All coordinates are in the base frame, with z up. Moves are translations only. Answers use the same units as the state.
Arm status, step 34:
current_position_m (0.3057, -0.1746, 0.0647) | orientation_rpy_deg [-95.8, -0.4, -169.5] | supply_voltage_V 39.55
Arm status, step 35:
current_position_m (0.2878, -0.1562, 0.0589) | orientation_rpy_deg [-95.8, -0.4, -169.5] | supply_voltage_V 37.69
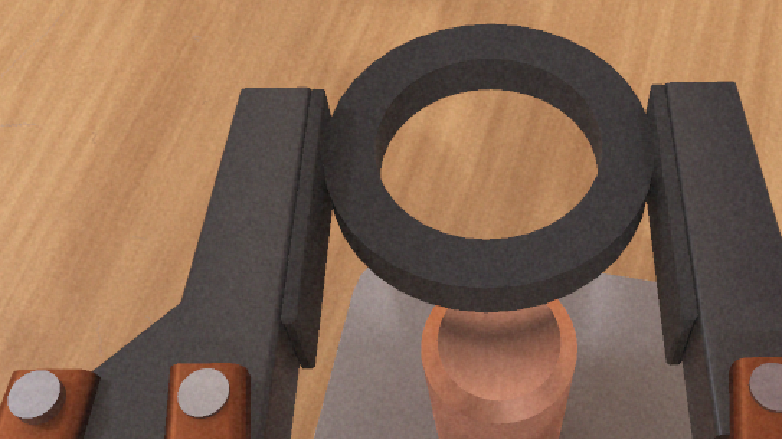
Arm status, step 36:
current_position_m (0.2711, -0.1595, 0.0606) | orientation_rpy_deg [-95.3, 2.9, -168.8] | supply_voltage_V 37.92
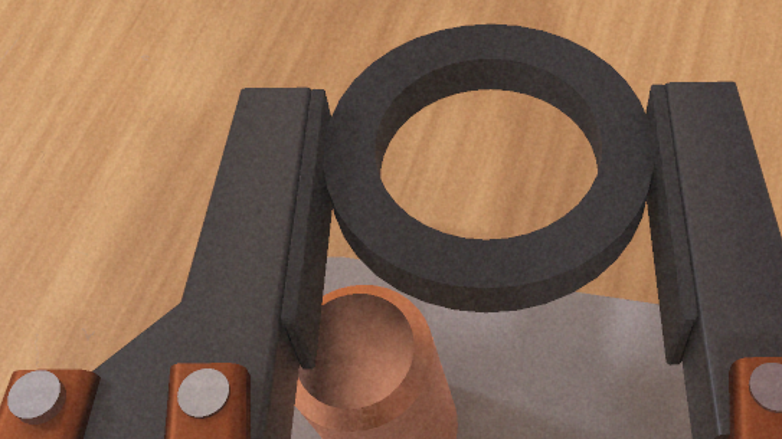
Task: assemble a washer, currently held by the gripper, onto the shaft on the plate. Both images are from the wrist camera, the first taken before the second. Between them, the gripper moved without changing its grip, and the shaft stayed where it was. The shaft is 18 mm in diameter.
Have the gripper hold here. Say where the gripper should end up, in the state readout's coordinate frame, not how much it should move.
(0.2711, -0.1595, 0.0606)
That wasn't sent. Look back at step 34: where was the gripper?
(0.3057, -0.1746, 0.0647)
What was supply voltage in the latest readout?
37.92 V
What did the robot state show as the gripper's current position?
(0.2711, -0.1595, 0.0606)
